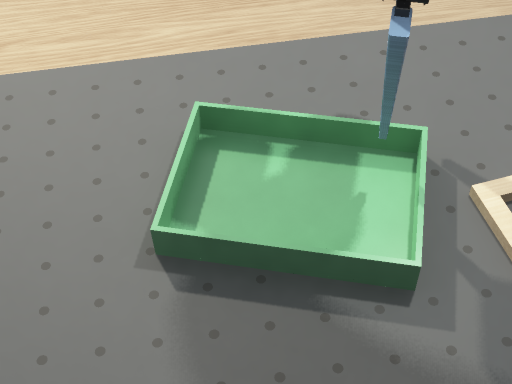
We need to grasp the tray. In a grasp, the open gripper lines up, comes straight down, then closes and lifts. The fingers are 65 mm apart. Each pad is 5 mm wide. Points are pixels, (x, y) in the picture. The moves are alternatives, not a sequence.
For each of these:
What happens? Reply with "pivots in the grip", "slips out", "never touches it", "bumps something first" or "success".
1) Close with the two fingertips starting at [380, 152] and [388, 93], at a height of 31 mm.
never touches it
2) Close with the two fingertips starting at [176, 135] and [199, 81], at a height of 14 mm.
never touches it
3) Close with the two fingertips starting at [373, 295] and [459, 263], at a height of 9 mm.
slips out
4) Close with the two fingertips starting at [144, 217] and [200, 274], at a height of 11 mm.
slips out
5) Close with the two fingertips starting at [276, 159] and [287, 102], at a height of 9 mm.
success
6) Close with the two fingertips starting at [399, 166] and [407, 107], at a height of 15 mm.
success
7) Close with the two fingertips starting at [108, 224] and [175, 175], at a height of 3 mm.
bumps something first
